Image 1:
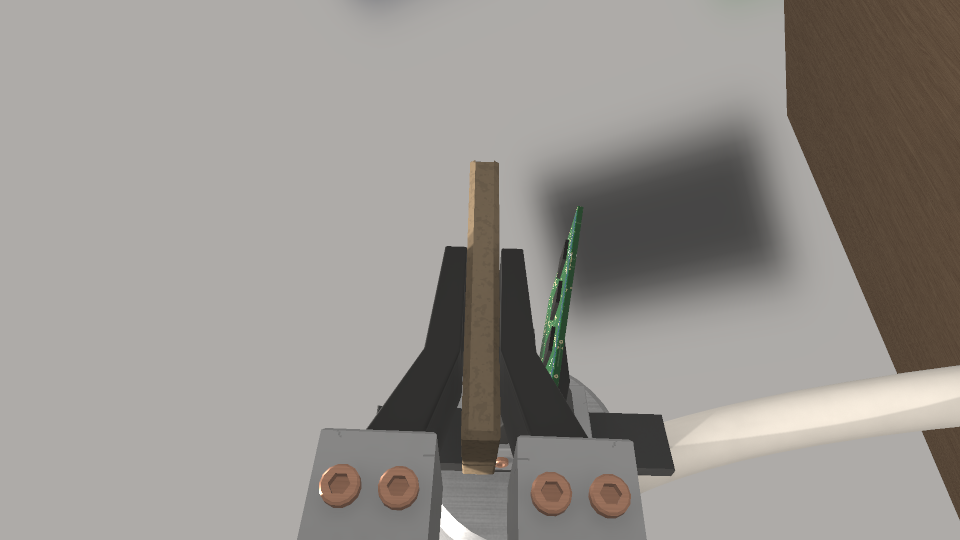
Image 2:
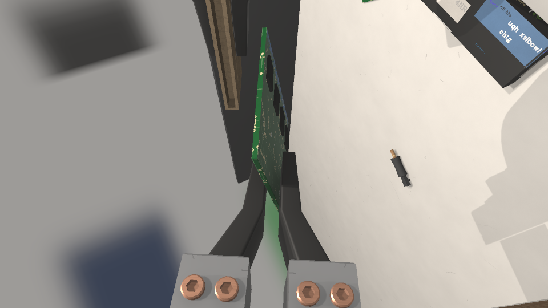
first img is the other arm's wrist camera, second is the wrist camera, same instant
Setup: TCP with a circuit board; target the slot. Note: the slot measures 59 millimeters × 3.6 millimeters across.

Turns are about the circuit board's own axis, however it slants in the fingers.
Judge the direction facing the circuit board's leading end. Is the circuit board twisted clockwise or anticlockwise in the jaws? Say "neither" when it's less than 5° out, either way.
clockwise
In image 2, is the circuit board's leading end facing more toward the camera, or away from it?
away
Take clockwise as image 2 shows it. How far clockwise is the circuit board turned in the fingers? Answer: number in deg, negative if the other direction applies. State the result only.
-11
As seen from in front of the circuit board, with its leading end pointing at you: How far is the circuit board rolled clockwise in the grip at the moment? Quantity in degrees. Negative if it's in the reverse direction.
+11
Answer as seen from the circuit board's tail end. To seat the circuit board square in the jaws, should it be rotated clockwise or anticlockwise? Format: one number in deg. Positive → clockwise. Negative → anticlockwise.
+11
